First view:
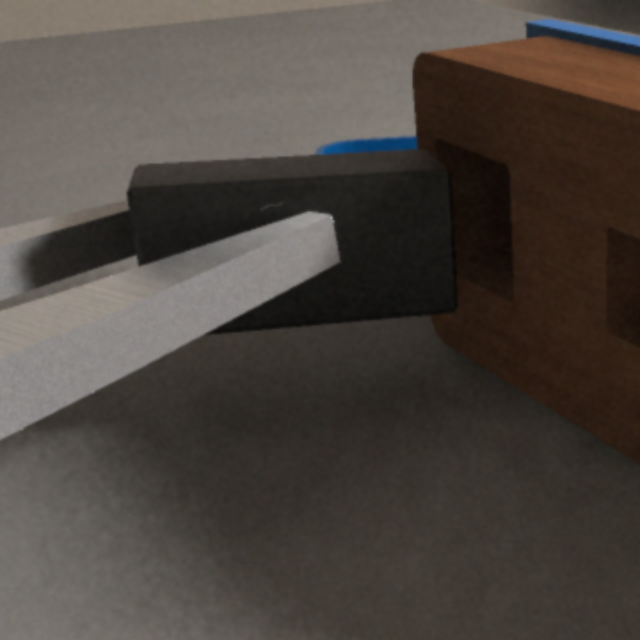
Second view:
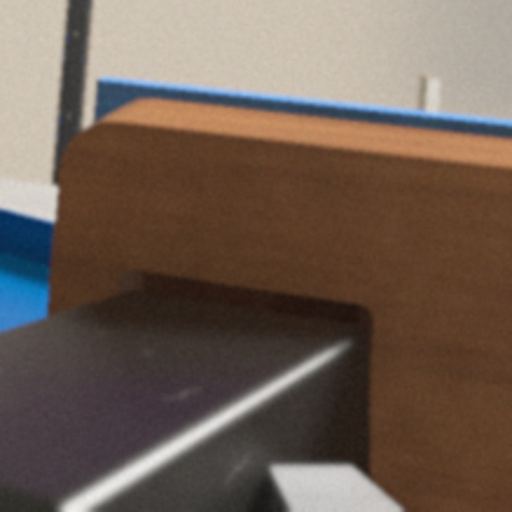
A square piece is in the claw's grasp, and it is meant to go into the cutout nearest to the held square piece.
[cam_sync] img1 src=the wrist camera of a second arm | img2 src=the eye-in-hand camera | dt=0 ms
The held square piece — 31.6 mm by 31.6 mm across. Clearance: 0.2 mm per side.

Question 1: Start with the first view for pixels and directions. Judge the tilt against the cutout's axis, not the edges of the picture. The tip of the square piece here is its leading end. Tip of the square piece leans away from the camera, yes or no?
No
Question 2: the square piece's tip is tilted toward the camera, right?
yes
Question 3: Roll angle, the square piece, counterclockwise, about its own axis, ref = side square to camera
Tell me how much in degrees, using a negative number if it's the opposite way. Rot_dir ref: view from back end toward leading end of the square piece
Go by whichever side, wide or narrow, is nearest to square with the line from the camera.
-12
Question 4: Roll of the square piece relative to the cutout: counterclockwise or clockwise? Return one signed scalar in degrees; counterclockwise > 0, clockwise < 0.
5
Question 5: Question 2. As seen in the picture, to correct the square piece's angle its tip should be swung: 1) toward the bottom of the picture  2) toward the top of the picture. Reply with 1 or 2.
2
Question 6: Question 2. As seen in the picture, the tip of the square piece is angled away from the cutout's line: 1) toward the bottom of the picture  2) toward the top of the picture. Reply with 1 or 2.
1
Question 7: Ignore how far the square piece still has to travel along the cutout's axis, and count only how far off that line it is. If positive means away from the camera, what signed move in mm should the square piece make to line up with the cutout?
+1.3 mm
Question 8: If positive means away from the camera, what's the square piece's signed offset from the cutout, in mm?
-1.3 mm
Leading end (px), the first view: (443, 228)
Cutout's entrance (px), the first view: (474, 220)
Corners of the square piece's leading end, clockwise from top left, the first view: (428, 152), (451, 173), (458, 308), (435, 276)
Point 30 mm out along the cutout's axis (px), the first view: (358, 245)
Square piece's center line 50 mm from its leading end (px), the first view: (216, 244)
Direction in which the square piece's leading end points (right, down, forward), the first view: [0.96, -0.12, 0.23]
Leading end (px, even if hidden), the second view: (239, 442)
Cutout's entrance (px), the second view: (232, 413)
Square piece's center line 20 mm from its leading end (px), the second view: (161, 493)
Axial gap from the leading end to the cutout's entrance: 9.2 mm
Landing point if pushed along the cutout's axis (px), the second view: (243, 414)
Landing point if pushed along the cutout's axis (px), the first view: (477, 221)
